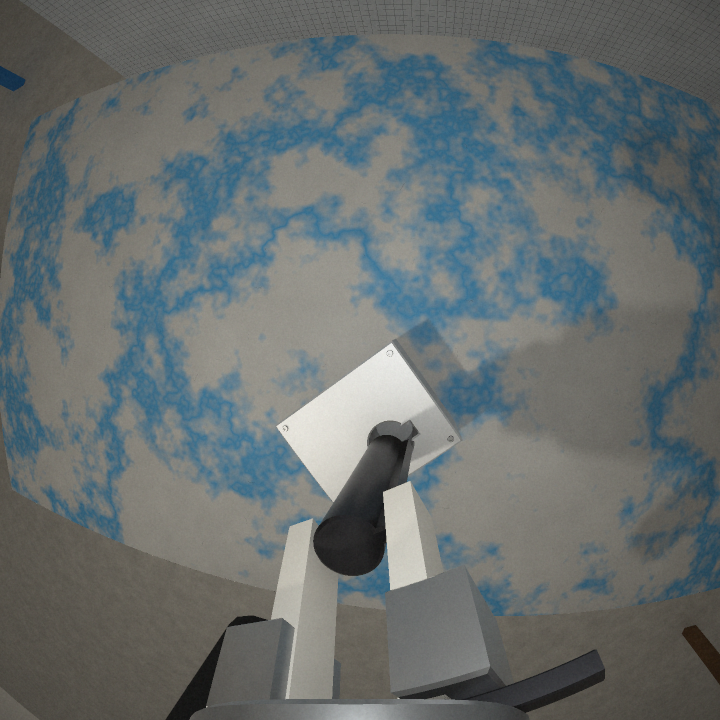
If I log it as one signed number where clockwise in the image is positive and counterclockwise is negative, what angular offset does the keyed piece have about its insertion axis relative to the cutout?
10°

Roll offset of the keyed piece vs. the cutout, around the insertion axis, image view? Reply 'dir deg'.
cw 10

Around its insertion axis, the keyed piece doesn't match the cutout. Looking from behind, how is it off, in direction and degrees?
Clockwise by 10°

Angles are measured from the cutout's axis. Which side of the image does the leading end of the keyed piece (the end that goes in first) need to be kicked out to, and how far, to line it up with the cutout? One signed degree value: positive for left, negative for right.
3°

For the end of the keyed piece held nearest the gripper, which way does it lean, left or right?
left

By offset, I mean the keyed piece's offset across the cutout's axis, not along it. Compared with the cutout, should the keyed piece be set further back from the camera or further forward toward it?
Further forward

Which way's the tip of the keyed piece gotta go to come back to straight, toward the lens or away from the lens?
Toward

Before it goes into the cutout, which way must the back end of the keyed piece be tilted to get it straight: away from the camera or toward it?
The back end must be tilted 2° away from the camera.

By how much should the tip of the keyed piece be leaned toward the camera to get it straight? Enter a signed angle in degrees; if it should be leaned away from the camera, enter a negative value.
2°
